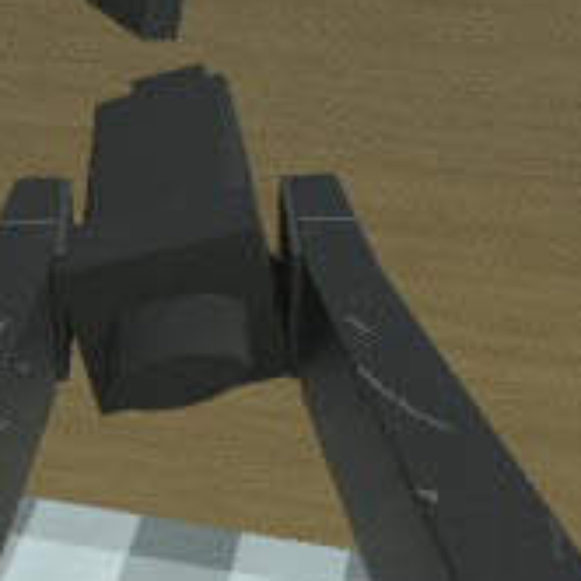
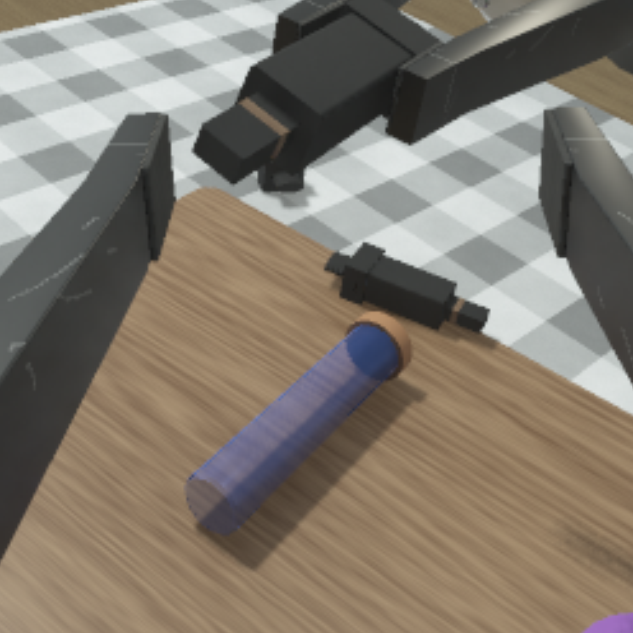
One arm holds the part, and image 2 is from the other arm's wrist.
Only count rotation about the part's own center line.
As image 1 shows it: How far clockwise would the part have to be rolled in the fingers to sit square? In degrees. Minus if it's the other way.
14
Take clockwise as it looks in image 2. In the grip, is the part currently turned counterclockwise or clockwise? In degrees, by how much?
Clockwise, 14°
